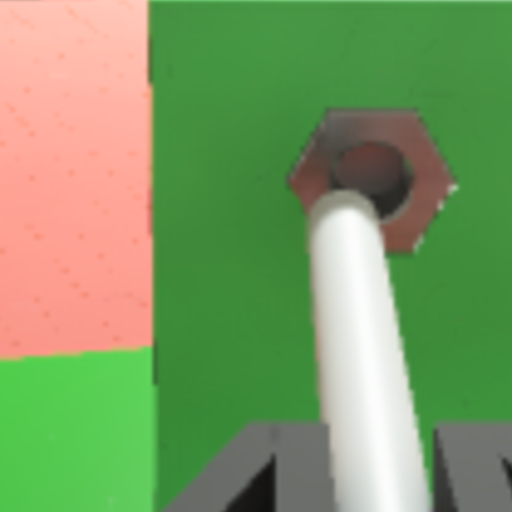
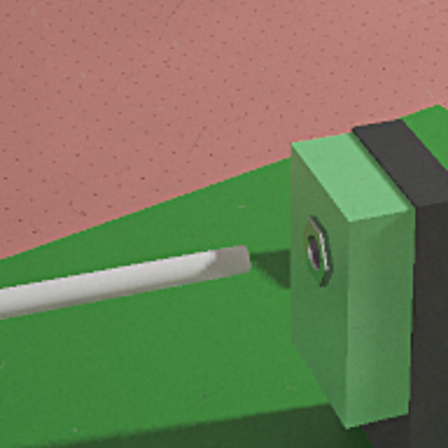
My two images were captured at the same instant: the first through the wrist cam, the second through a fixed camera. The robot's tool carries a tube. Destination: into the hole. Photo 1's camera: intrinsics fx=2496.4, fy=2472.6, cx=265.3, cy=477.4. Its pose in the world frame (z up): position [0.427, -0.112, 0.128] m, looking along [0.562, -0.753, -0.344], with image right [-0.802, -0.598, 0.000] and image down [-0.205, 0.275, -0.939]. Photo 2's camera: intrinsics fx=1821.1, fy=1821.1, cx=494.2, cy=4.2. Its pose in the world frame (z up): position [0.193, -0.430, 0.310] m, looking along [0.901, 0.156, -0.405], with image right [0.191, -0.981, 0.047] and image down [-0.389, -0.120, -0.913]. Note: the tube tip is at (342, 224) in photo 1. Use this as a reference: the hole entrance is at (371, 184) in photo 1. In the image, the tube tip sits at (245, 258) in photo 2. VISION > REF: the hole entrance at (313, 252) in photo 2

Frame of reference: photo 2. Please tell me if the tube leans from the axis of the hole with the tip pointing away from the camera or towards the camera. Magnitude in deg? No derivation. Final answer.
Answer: away, 1°
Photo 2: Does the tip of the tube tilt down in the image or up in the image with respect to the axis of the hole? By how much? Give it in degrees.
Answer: down, 1°
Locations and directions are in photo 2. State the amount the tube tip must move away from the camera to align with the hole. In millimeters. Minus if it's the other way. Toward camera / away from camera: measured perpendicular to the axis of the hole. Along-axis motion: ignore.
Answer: -3
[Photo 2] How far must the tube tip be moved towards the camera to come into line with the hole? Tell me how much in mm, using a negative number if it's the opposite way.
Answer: +3
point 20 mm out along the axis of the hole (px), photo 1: (377, 231)
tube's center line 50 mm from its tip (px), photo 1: (361, 369)
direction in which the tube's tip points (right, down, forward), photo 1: [0.00, -0.33, 0.95]
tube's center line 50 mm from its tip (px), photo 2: (43, 296)
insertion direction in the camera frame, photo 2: [0.90, -0.13, 0.41]
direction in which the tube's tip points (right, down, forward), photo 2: [0.90, -0.12, 0.42]
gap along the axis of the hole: 17 mm
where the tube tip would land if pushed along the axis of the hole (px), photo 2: (309, 246)
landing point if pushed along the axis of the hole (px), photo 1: (339, 185)
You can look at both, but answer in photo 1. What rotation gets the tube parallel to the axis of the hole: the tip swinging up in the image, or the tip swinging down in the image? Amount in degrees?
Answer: up, 1°
